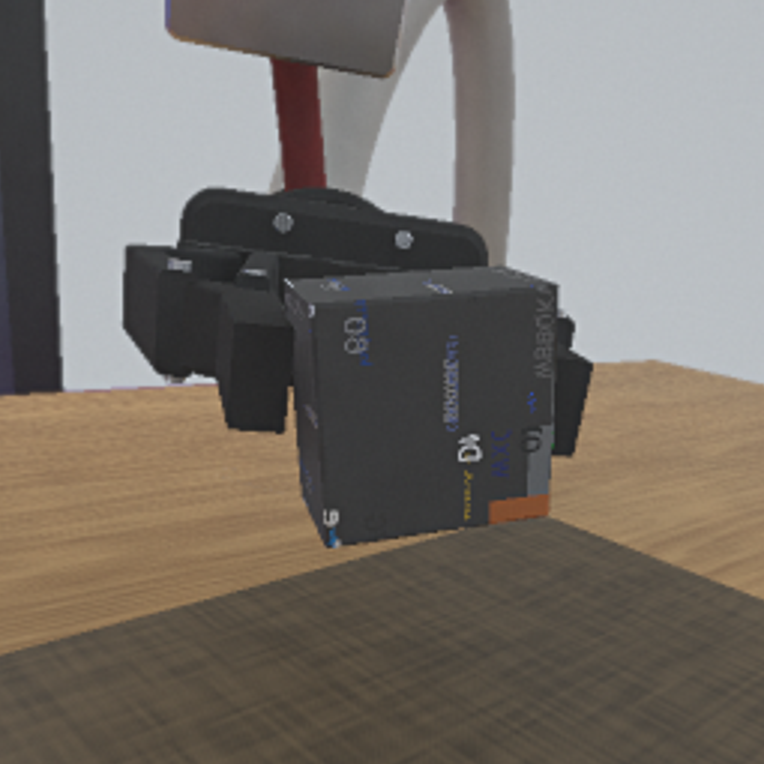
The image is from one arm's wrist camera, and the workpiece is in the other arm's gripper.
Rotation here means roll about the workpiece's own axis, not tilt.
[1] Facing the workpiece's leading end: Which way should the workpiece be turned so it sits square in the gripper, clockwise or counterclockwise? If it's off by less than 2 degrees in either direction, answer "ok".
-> clockwise
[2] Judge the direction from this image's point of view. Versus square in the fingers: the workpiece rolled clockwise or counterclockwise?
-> counterclockwise
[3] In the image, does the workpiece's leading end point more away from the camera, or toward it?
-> toward
